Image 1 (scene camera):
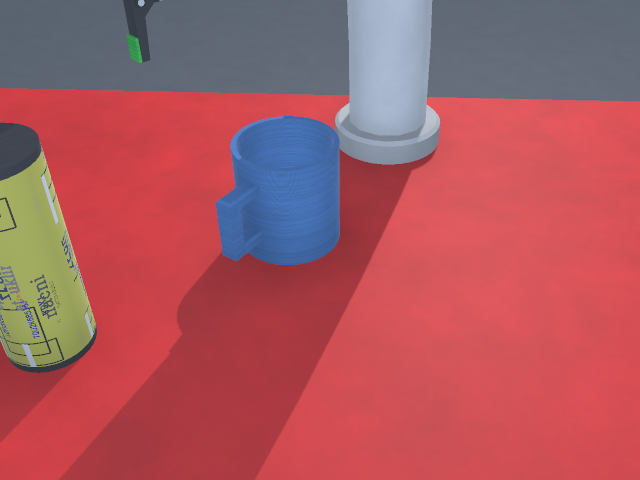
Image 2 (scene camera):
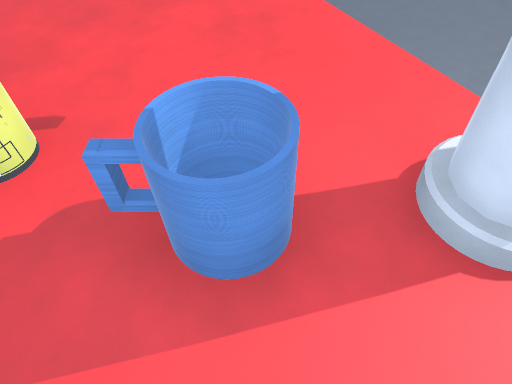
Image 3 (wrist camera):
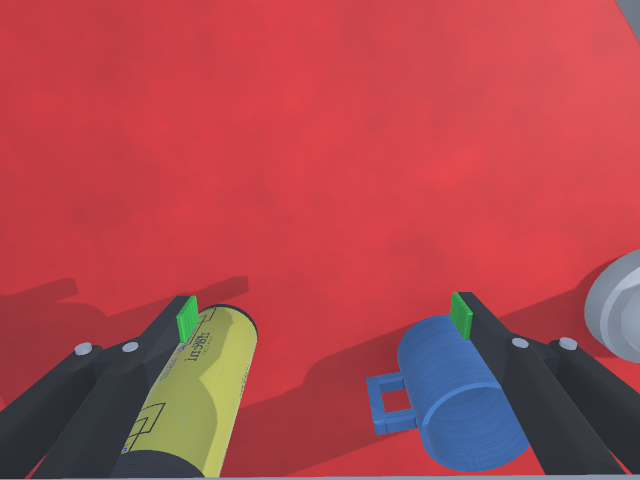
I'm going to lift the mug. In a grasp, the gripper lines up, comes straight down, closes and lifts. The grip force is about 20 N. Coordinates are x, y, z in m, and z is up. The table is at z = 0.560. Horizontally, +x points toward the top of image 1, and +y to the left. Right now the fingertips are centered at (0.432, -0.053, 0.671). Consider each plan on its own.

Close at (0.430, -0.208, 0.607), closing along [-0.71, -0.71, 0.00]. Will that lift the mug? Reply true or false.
true

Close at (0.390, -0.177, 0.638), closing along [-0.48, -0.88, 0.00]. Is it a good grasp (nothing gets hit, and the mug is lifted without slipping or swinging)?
No.

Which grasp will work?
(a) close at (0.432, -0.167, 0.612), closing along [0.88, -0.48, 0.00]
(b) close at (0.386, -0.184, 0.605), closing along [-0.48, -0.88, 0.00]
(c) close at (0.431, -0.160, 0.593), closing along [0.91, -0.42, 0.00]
(b)

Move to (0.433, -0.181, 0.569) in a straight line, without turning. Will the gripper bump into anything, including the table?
No.

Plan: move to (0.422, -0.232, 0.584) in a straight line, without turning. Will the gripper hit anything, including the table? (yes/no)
yes

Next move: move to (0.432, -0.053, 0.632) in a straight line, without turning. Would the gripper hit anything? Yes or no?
No
